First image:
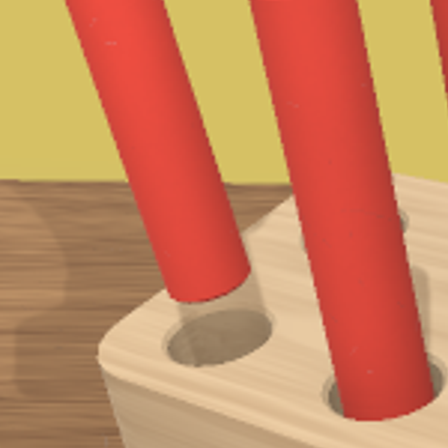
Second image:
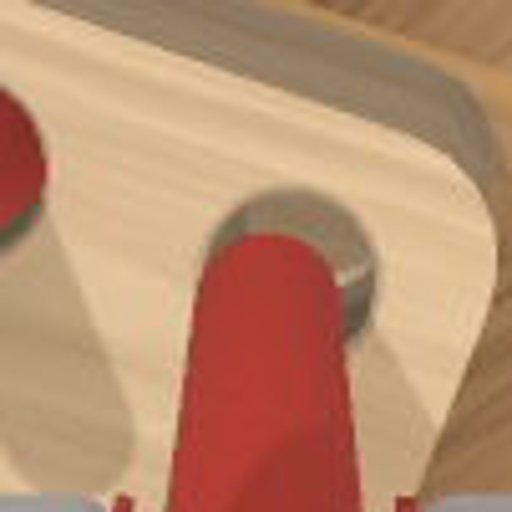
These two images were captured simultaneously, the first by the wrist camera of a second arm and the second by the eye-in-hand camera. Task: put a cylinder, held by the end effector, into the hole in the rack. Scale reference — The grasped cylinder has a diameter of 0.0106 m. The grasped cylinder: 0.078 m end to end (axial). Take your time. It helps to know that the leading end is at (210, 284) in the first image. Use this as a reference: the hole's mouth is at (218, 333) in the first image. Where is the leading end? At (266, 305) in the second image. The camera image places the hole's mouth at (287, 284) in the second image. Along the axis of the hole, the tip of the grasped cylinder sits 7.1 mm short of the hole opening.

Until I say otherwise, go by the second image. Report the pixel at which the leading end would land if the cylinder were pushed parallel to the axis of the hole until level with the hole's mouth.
(277, 283)

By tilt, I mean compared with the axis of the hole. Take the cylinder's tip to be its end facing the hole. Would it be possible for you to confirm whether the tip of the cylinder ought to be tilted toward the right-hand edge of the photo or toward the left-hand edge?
It ought to be tilted toward the right-hand edge.

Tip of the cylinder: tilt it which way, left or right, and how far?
6.2° to the right

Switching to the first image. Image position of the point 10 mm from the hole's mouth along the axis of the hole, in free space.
(200, 264)

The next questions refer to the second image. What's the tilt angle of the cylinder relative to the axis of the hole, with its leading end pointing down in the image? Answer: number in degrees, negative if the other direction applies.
-2.6

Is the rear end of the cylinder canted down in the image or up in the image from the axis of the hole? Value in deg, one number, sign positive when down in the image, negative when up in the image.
2.6

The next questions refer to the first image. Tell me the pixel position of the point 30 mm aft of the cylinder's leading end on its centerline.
(133, 56)

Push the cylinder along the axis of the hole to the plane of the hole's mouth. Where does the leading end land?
(223, 333)

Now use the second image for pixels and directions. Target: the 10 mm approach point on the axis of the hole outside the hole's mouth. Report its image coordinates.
(272, 314)
